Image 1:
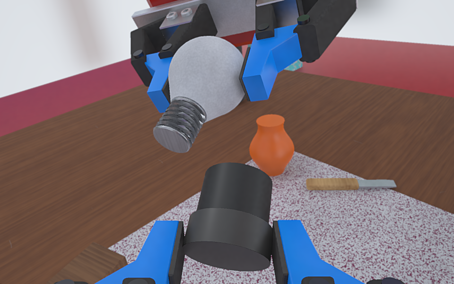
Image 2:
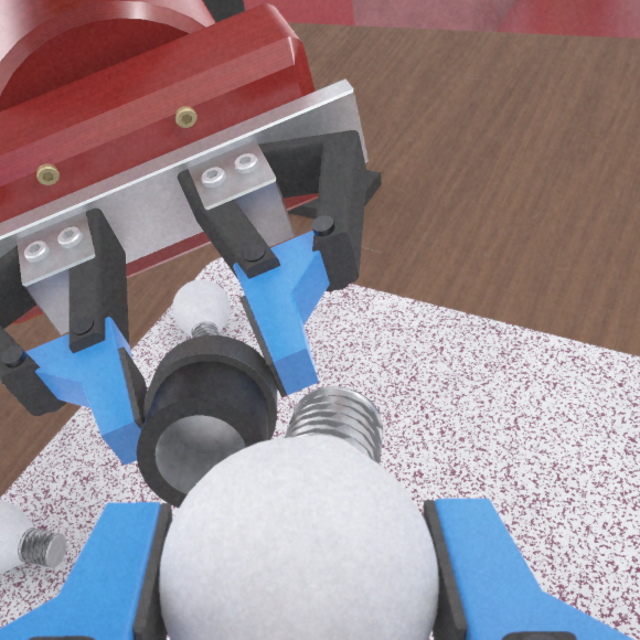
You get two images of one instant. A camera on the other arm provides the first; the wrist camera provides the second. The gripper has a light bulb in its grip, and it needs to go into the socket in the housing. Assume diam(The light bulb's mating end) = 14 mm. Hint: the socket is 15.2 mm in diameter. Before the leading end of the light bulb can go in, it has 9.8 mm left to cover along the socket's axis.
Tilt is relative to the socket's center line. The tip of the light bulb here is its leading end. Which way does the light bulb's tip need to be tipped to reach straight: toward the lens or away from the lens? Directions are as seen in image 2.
Away from the lens, by 5°.

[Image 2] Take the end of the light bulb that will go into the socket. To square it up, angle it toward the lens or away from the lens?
Away from the lens

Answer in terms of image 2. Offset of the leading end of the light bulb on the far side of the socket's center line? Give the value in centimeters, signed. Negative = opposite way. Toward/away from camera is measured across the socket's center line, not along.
-1.25

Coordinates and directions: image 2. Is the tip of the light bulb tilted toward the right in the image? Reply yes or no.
yes

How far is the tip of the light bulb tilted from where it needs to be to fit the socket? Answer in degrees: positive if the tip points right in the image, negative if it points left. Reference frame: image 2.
+11°
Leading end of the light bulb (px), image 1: (170, 140)
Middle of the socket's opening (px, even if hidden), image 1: (238, 181)
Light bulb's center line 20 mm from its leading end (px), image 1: (195, 99)
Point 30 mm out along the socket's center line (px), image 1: (250, 109)
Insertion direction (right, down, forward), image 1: [-0.16, 0.81, -0.57]
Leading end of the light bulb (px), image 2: (337, 424)
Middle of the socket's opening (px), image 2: (201, 456)
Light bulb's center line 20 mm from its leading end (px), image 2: (315, 509)
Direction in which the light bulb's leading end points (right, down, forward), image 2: [0.20, -0.39, 0.90]
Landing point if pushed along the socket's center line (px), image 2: (334, 395)
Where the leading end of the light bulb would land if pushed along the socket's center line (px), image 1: (162, 165)
